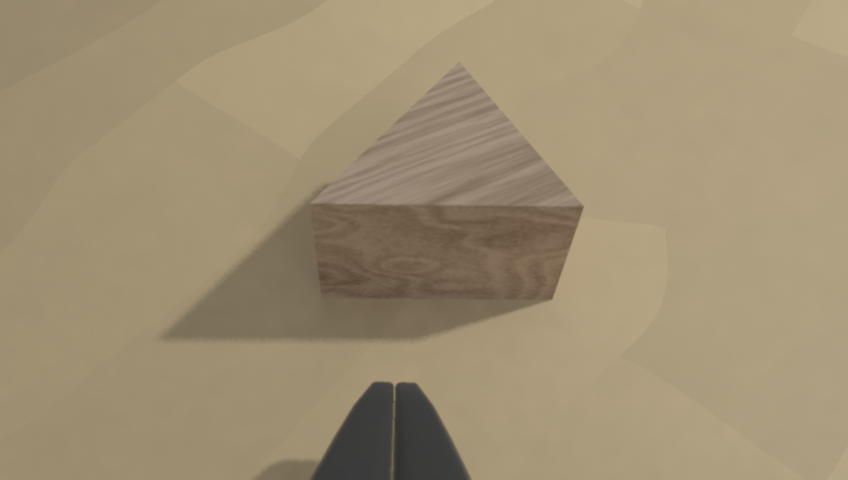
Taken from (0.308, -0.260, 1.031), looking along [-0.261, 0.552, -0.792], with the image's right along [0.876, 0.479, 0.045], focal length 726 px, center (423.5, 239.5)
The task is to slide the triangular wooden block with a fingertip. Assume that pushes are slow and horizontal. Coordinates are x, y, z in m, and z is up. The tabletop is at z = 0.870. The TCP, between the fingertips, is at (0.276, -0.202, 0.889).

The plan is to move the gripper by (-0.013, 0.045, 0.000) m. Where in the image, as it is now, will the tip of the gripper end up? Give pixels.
(438, 231)

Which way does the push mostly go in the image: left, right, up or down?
up

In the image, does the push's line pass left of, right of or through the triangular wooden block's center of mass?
Through it

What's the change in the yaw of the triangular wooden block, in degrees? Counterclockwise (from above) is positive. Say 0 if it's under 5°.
0
